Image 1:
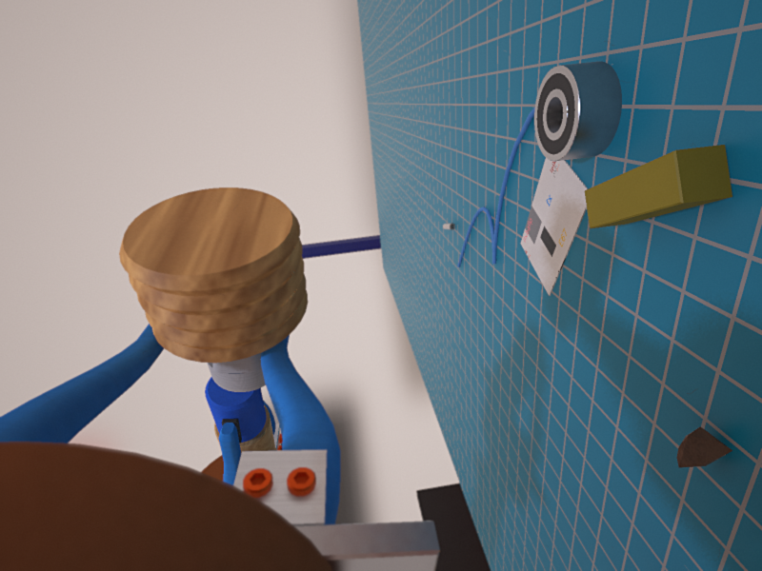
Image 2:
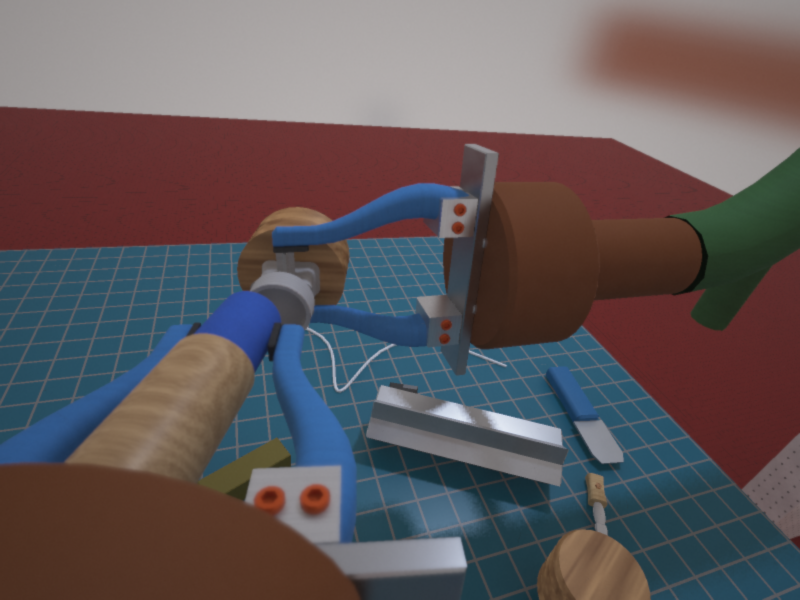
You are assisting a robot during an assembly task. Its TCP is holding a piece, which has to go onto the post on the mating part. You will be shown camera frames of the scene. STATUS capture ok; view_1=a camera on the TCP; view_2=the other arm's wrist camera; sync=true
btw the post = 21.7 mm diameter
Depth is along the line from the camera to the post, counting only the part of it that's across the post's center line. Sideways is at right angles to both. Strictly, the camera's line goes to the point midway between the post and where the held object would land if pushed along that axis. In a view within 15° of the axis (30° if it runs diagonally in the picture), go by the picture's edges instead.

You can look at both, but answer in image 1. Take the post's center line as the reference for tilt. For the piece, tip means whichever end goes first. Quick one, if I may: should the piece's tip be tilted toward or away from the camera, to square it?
Away
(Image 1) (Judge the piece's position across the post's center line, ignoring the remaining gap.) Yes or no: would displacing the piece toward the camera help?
No
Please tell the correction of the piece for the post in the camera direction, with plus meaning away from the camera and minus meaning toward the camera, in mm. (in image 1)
+5.2 mm
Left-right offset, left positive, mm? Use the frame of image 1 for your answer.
-7.9 mm
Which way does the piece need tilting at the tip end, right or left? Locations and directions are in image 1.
Left
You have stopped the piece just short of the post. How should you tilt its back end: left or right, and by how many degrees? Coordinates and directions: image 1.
Right, 1.6°
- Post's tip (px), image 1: (232, 385)
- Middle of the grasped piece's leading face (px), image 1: (248, 362)
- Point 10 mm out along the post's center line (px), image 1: (228, 372)
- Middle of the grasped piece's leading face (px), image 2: (277, 313)
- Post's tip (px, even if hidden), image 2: (252, 316)
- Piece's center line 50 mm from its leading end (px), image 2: (298, 259)
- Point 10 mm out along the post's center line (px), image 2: (262, 303)
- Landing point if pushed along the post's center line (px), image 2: (260, 338)
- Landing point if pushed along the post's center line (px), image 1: (254, 389)
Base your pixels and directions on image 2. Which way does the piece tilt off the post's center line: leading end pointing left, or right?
Right
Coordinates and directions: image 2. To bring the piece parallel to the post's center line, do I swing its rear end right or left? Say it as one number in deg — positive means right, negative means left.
6.3
